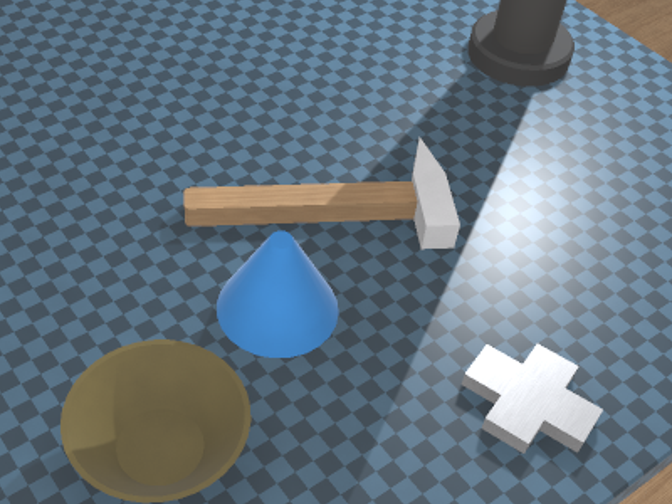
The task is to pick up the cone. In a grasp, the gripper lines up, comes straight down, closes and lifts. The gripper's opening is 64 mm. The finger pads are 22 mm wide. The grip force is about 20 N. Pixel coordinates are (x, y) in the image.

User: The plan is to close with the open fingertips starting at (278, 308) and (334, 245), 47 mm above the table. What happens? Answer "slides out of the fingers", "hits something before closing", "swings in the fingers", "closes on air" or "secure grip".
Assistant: slides out of the fingers
